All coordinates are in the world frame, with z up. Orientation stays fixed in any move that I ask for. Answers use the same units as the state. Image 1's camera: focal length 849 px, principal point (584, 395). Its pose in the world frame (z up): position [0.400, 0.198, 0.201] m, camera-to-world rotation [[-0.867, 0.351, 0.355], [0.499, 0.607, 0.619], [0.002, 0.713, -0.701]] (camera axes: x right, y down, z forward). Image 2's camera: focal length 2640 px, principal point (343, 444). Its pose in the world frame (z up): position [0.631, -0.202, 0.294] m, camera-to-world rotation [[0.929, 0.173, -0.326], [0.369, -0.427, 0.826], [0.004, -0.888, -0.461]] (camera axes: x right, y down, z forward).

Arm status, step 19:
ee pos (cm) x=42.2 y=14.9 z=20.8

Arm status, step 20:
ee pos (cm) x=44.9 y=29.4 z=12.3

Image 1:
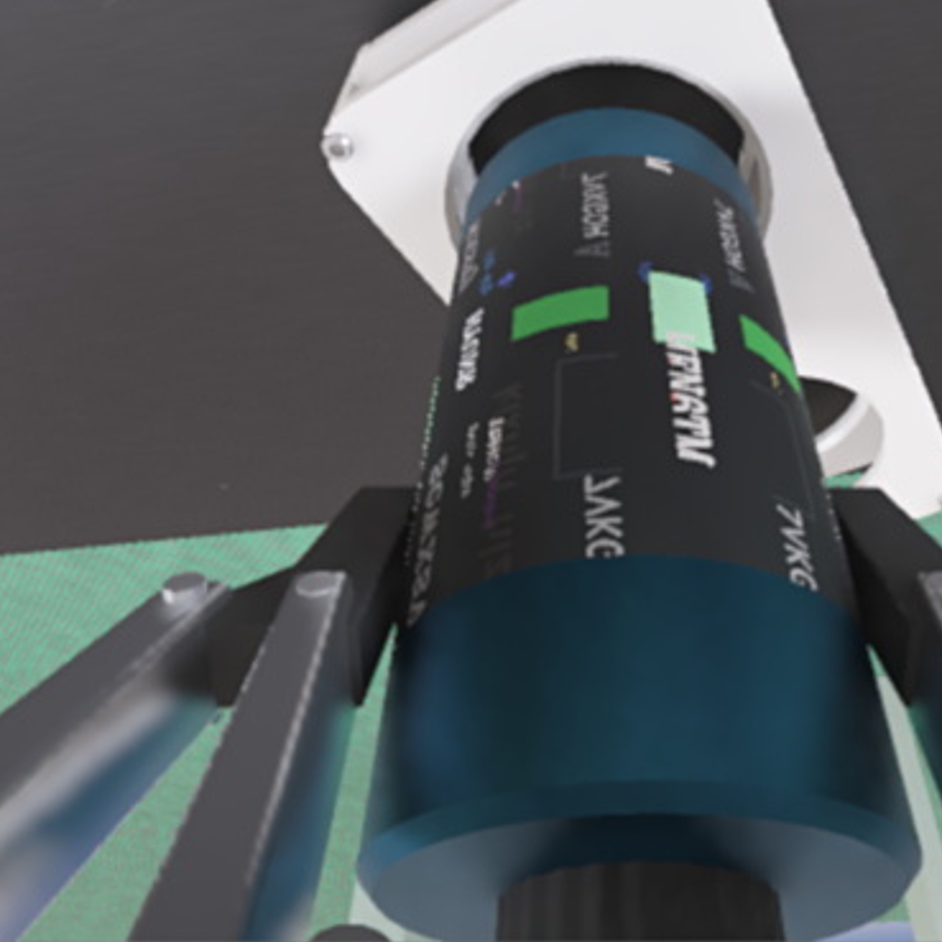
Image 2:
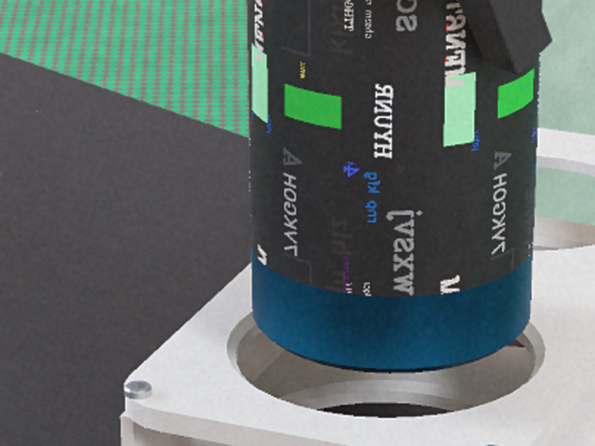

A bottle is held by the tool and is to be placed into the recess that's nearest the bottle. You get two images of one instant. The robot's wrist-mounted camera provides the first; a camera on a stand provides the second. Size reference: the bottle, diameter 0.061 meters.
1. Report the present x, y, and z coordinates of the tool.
x=44.9 y=29.4 z=12.3
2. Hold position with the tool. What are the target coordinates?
x=44.9 y=29.4 z=12.3
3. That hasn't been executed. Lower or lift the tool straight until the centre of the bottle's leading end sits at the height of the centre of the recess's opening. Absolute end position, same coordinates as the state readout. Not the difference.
x=44.9 y=29.4 z=11.6
